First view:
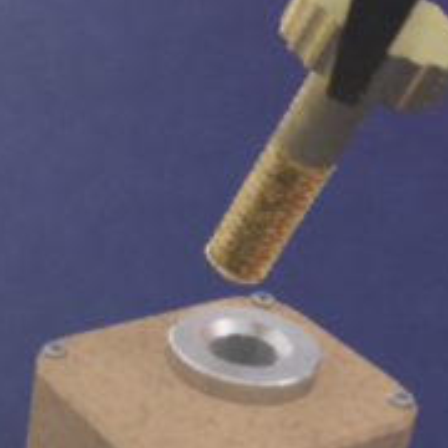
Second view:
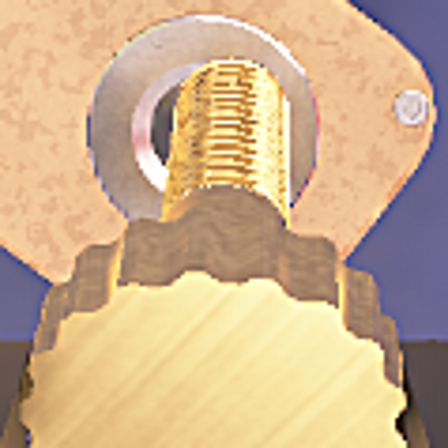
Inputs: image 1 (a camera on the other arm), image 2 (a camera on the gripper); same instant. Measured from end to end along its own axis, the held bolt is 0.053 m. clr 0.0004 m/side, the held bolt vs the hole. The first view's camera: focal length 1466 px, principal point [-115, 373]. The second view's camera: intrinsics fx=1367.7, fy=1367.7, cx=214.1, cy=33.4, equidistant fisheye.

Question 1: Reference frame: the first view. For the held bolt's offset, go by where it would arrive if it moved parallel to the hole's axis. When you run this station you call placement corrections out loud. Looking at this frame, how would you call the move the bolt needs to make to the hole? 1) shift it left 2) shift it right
2

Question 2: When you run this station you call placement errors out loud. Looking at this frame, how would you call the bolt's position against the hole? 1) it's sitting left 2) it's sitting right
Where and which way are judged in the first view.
1

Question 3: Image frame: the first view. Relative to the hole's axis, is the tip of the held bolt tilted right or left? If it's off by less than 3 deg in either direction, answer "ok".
Left

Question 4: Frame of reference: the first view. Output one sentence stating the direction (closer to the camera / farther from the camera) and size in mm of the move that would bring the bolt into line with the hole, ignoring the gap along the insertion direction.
Move it 4 mm closer to the camera.

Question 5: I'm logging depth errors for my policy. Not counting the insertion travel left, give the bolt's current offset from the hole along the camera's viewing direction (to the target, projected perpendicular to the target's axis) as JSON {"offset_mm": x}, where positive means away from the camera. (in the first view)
{"offset_mm": 4}

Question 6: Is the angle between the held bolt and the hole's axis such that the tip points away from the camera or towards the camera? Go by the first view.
Away
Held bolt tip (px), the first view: [234, 263]
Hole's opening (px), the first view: [245, 342]
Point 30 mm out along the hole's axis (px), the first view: [275, 194]
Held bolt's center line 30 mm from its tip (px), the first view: [315, 131]
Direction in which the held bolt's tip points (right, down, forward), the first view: [-0.31, 0.69, 0.65]
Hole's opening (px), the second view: [203, 133]
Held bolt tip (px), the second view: [232, 105]
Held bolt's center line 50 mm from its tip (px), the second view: [213, 405]
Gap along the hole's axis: 0.013 m
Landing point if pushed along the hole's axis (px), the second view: [231, 88]
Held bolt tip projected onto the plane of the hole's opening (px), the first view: [222, 326]

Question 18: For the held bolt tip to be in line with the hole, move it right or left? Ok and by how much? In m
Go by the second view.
Left, 0.003 m

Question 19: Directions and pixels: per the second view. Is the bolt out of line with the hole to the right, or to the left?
right

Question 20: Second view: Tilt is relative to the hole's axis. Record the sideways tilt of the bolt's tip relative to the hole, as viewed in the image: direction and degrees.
Right, 2°

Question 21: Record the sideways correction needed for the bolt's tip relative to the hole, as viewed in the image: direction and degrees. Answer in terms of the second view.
Left, 2°
